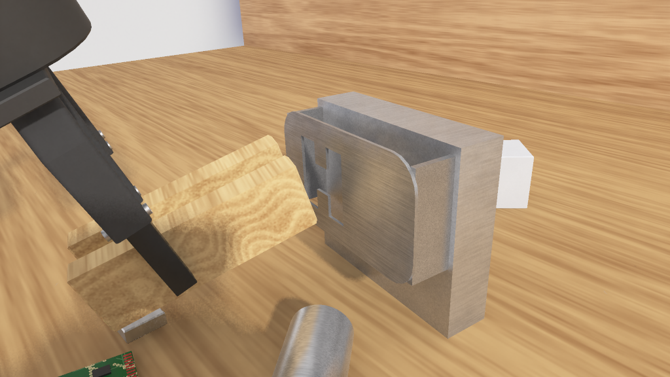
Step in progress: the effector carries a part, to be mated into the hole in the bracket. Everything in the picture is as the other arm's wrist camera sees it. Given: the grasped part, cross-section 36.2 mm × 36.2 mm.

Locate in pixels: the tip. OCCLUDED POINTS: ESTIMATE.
(294, 177)
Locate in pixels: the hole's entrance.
(321, 179)
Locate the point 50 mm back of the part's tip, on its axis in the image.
(202, 224)
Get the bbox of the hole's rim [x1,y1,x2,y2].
[301, 137, 343, 223]
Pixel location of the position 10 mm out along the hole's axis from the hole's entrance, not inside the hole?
(304, 184)
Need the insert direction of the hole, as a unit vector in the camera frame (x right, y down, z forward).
[0.83, -0.25, 0.49]
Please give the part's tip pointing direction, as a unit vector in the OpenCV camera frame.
[0.87, -0.46, 0.19]
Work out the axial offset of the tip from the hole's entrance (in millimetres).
14.3 mm
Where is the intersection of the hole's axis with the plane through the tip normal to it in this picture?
(297, 186)
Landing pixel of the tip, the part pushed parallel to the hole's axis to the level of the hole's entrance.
(318, 170)
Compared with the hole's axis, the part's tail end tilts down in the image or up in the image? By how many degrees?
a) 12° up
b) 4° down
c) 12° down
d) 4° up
c
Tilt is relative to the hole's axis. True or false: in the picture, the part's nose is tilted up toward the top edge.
True
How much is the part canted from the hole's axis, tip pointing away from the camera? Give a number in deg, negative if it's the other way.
-18
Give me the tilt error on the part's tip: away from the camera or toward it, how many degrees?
Toward the camera, 18°
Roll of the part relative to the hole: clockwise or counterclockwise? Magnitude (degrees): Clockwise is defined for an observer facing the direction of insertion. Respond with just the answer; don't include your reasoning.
clockwise, 7°
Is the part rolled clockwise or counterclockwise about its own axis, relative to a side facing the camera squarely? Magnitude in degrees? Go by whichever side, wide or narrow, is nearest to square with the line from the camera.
clockwise, 35°
